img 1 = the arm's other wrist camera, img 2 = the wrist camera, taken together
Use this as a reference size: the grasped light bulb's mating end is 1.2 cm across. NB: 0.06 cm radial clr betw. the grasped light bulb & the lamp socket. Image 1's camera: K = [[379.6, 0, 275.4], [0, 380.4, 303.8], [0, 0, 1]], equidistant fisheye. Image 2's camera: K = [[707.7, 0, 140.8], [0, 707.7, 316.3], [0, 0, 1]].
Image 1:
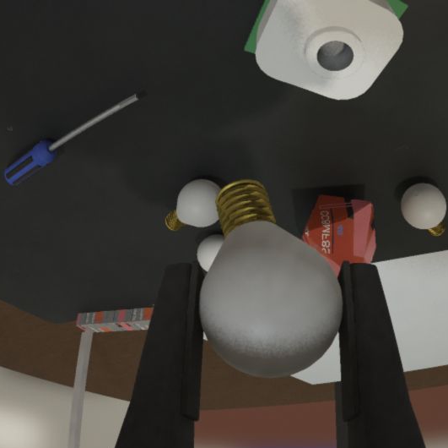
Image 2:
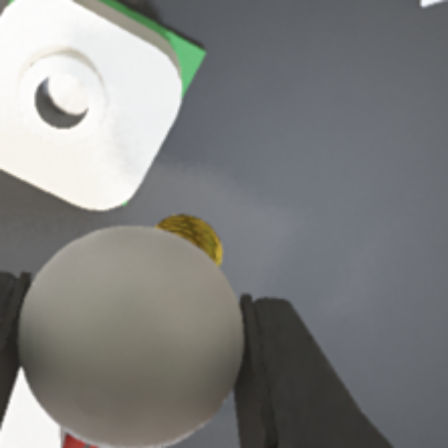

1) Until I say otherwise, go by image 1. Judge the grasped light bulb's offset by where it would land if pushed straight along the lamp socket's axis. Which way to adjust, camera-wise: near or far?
Far.
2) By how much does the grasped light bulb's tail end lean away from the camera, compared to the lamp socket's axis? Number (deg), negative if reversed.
2
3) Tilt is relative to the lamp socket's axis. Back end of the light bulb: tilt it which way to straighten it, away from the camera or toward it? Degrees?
Toward the camera, 2°
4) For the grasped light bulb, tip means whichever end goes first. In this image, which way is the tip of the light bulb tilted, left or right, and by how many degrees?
Left, 15 degrees
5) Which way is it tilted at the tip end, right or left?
left
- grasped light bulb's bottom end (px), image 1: (240, 196)
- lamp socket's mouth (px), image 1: (335, 56)
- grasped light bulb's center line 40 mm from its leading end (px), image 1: (287, 365)
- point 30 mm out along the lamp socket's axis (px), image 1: (346, 104)
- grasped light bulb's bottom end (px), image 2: (185, 248)
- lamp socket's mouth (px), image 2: (61, 102)
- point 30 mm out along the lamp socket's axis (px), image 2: (40, 142)
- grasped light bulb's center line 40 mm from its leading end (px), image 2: (96, 394)
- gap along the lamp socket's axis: 68 mm
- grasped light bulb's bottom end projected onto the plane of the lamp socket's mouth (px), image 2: (182, 121)
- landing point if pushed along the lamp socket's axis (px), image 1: (252, 50)
